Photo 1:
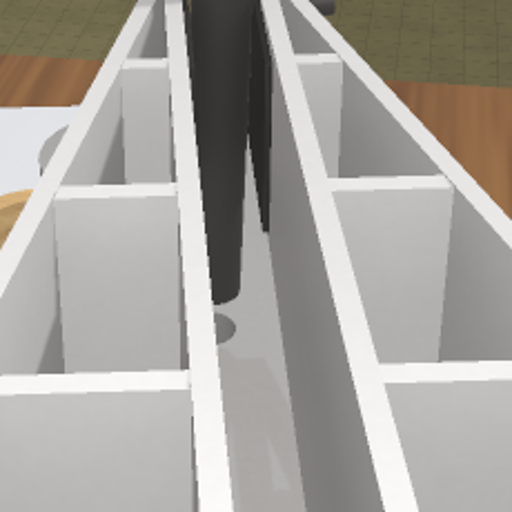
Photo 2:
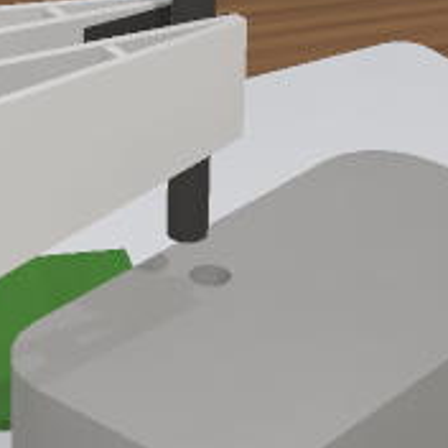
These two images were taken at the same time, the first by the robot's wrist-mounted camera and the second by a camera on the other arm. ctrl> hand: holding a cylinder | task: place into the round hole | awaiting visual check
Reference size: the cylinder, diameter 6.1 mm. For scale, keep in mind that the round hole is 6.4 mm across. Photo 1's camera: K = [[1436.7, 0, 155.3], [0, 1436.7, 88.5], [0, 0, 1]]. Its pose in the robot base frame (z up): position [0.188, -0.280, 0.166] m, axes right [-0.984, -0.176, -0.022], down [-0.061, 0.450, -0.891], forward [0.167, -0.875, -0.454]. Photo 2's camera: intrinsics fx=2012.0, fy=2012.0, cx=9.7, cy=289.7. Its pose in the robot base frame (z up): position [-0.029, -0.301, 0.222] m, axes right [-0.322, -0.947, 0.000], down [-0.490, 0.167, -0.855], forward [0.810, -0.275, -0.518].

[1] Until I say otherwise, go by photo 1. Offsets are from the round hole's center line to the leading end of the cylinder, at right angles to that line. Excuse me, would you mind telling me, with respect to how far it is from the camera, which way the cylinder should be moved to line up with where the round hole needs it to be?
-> Farther from the camera

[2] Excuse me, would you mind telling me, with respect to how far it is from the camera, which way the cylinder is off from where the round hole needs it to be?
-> Too near the camera

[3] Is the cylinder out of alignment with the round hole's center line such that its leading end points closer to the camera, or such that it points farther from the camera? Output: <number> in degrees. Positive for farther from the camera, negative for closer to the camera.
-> 2

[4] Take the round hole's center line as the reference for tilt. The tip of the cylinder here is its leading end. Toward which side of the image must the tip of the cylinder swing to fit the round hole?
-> Right

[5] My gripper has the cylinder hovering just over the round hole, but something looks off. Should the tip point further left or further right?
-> Further right.
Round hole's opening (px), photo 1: (208, 328)
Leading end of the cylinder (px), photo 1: (212, 287)
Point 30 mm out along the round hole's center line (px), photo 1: (206, 96)
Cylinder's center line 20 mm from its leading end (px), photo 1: (217, 130)
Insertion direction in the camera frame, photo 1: [0.02, 0.89, 0.45]
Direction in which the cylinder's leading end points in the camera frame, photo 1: [-0.01, 0.87, 0.49]
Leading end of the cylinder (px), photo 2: (187, 232)
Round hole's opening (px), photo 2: (209, 275)
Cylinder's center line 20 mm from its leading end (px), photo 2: (190, 112)
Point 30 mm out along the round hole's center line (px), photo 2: (220, 95)
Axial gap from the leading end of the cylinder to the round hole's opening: 9.0 mm
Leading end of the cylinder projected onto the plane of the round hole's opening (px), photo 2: (184, 284)
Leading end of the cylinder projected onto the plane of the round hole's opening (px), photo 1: (212, 354)
